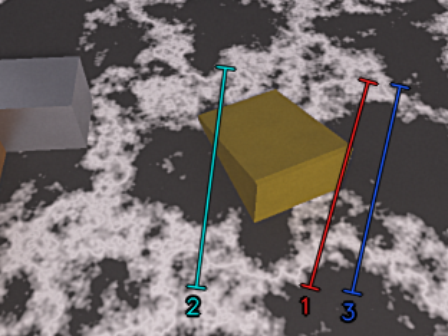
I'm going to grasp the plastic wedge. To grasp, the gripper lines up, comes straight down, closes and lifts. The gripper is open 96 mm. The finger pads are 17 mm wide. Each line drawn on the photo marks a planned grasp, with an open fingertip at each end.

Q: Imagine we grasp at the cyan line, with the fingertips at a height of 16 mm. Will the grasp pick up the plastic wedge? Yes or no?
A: No
